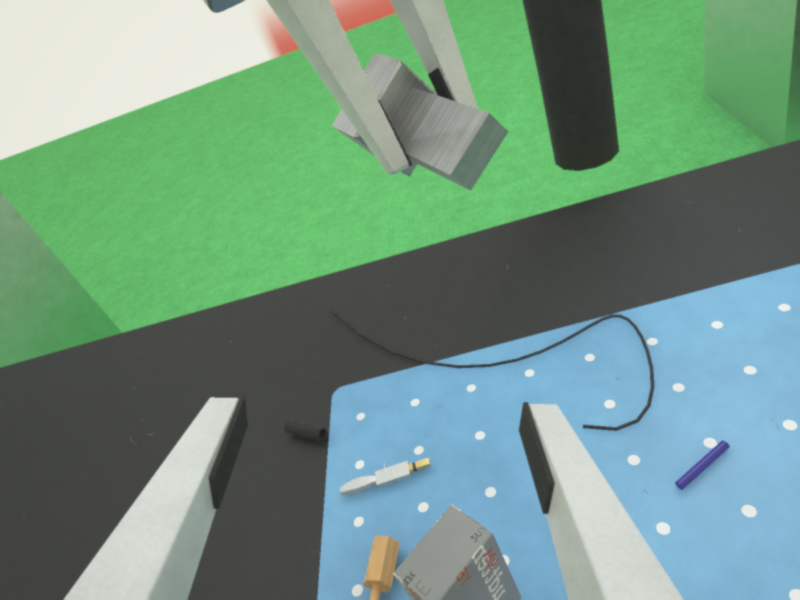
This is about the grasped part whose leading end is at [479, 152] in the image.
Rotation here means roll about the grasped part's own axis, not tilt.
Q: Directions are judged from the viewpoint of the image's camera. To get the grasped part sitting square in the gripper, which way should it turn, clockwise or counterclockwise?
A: Clockwise
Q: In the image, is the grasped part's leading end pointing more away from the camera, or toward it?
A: Toward
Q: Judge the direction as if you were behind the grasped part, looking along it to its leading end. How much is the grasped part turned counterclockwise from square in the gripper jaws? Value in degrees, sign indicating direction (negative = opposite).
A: -32
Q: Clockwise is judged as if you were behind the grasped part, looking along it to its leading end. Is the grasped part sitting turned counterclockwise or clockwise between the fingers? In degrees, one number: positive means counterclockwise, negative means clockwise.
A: -32
